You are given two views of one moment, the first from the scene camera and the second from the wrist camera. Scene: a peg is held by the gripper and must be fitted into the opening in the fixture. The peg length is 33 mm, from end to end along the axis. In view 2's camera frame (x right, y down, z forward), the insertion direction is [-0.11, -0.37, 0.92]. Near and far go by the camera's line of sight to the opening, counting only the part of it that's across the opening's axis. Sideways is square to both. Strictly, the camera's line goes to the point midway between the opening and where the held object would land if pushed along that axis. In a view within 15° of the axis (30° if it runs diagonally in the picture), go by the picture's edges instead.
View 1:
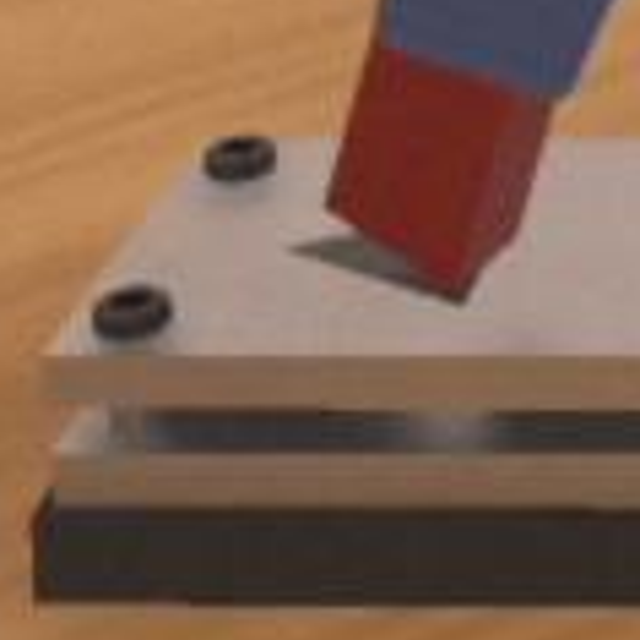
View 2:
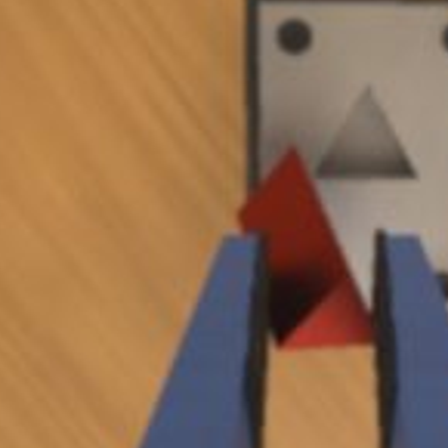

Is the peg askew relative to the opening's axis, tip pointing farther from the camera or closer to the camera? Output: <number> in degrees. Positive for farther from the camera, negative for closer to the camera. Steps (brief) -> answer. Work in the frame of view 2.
Tip at x=285, y=190
30 mm back along its center line: x=332, y=309
If it were straight, that would be at x=302, y=256
The difference has a component of 66.5 px farther from the camera
At about 6.59 px/mm, that's 66.5 / 6.59 = 10.1 mm
Its rear end leans asin(10.1 / 30) = 20° that way, so its tip points closer to the camera
=> -20

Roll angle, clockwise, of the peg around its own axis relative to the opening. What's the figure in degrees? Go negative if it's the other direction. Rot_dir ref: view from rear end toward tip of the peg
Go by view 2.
+6
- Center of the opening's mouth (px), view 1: x=421, y=248
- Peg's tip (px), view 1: x=431, y=245
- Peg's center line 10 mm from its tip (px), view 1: x=466, y=125
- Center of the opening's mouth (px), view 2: x=366, y=149
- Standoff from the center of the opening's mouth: 7.4 mm
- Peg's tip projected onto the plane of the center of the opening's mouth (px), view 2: x=282, y=178
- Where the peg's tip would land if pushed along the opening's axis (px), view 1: x=437, y=333

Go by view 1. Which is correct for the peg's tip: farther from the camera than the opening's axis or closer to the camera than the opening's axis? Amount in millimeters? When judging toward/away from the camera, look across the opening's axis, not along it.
Closer, 15.7 mm

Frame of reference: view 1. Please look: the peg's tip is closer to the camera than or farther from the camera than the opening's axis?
Closer
